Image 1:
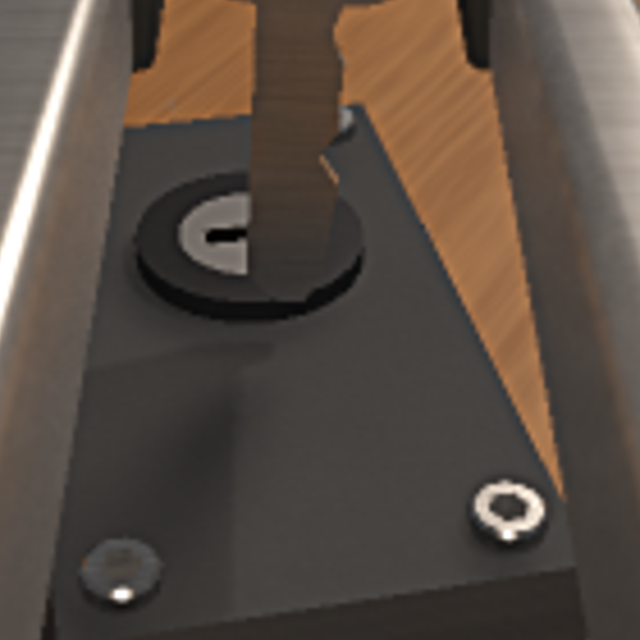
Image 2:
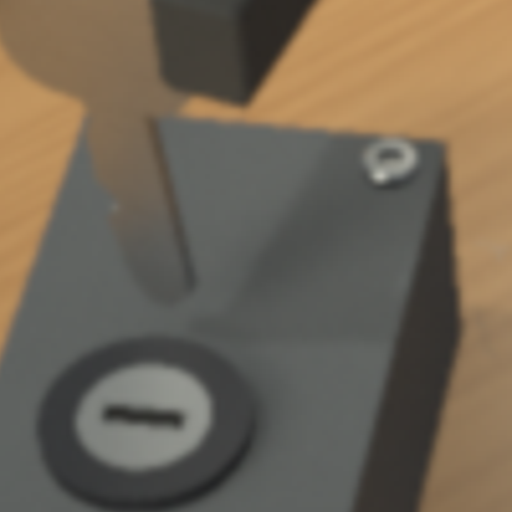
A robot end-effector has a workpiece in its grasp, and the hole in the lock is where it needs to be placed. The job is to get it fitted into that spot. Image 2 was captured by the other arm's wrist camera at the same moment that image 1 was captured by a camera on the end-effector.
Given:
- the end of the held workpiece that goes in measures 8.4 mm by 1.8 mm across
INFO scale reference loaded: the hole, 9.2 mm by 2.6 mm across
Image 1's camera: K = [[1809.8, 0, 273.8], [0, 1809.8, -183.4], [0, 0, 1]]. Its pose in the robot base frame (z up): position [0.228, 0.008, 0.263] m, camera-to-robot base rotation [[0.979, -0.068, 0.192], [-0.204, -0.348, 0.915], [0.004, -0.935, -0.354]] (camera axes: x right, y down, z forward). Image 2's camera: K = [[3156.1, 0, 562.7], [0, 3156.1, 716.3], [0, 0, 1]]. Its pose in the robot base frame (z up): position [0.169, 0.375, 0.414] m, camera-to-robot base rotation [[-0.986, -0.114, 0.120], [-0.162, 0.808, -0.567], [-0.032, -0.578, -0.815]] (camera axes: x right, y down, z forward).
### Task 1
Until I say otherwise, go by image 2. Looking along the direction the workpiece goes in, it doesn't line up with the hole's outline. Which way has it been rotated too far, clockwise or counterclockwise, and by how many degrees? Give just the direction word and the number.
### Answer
clockwise 13

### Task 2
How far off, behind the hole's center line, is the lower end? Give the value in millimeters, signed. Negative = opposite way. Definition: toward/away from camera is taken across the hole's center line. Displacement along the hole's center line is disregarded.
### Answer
14.1

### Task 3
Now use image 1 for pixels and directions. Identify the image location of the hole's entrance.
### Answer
(249, 232)

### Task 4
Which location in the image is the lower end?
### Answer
(290, 296)

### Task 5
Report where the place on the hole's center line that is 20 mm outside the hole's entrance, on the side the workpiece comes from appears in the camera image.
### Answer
(249, 59)

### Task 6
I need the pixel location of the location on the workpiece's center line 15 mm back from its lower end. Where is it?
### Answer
(296, 155)

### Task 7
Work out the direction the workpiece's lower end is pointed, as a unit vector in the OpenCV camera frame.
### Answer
[-0.04, 0.95, 0.32]

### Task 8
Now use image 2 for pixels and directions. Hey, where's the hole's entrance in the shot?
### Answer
(144, 416)

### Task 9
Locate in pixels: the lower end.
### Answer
(164, 298)

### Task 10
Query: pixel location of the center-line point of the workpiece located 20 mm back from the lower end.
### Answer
(130, 170)

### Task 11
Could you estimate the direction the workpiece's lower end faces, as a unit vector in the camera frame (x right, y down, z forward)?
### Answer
[0.07, 0.56, 0.83]

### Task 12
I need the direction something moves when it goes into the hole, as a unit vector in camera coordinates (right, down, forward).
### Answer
[0.03, 0.58, 0.82]

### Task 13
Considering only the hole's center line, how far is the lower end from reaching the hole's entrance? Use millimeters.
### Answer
2.5 mm

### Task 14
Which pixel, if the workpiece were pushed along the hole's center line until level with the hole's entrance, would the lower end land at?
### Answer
(167, 314)

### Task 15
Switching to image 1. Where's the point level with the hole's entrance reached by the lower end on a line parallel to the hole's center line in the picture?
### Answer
(290, 319)

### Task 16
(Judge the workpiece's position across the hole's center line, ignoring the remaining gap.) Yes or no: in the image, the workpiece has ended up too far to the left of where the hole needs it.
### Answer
No

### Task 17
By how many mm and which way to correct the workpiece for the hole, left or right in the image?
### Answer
4.0 mm left

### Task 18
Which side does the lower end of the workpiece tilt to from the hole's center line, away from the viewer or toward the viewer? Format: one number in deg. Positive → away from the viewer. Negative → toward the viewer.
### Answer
-2
